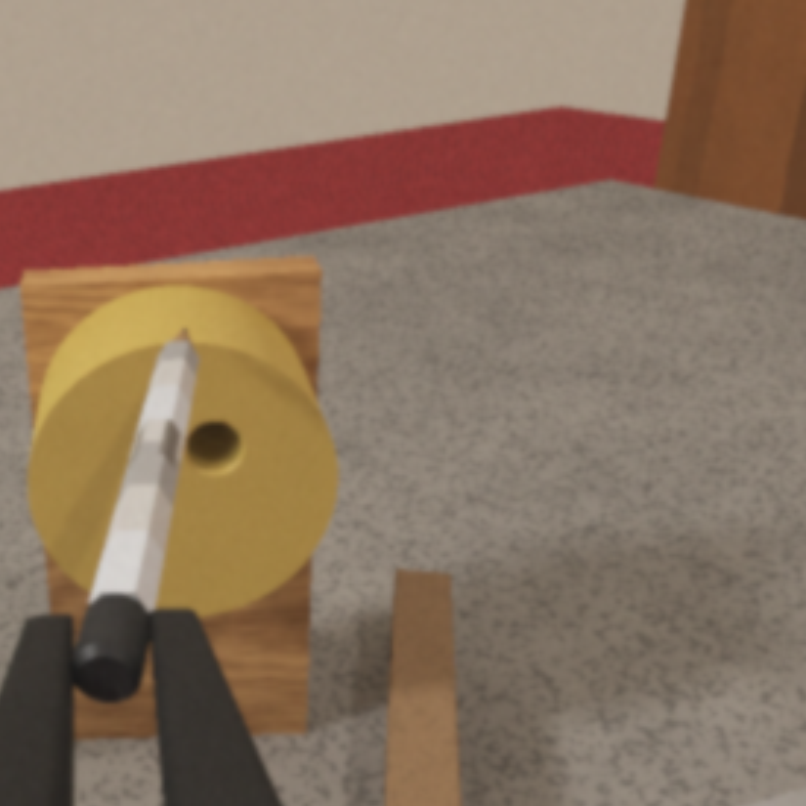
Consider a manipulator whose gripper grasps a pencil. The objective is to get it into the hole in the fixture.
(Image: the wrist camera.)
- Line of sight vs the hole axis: 26°
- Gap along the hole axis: 5 mm
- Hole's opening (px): (214, 448)
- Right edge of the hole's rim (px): (241, 443)
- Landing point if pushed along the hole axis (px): (183, 322)
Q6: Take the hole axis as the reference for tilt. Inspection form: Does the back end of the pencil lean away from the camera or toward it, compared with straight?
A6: The back end leans 2° toward the camera.
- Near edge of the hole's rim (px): (210, 423)
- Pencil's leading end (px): (185, 329)
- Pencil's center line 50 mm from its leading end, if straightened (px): (201, 431)
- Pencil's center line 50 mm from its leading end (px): (162, 426)
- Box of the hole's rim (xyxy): [187, 423, 241, 472]
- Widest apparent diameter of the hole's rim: 55 px
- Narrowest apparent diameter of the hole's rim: 49 px
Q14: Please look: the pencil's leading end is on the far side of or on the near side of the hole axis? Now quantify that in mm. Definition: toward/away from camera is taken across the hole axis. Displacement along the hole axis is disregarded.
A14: Near side, 30 mm
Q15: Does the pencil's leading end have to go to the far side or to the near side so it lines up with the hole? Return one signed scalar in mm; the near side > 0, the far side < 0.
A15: -30
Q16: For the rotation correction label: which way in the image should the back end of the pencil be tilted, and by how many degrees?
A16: Right, 7°
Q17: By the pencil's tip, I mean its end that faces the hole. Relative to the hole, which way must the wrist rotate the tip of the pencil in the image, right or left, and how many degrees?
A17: Left, 7 degrees
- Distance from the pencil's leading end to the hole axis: 30 mm
